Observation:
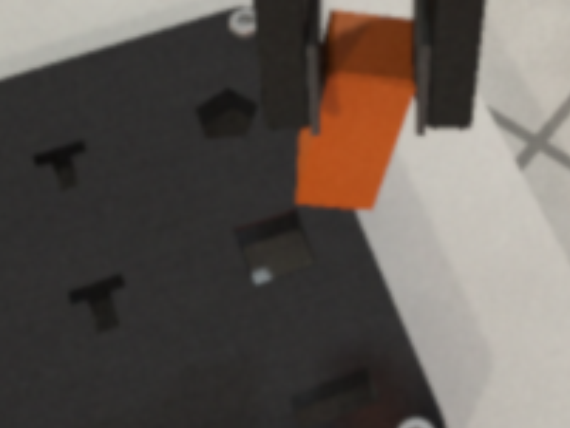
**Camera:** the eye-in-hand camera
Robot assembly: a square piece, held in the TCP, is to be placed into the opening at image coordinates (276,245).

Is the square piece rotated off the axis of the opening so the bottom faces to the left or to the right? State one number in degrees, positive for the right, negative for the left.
-12
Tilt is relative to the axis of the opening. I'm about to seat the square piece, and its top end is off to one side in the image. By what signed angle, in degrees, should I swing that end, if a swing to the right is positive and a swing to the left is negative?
-12°
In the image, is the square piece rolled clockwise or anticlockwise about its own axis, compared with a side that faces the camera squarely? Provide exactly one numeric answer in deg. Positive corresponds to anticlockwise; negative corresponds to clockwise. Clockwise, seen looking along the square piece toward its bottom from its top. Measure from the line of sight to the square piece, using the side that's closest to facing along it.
13
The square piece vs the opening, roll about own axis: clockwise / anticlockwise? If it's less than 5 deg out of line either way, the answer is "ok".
clockwise
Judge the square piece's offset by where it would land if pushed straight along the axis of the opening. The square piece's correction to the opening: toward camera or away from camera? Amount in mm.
Away from camera, 10.6 mm.
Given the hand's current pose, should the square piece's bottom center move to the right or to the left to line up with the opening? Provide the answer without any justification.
left
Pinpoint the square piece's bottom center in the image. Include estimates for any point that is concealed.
(334, 176)
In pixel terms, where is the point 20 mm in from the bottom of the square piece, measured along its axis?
(358, 95)
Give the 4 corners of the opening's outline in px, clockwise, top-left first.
(236, 230), (296, 209), (317, 262), (255, 283)
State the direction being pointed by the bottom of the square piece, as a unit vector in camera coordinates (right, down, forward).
[-0.17, 0.56, 0.81]
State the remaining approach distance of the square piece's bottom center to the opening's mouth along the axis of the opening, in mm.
36.7 mm
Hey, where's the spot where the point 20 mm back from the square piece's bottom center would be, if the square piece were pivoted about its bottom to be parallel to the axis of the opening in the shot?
(325, 95)
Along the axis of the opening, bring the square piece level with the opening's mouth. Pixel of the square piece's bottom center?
(347, 290)
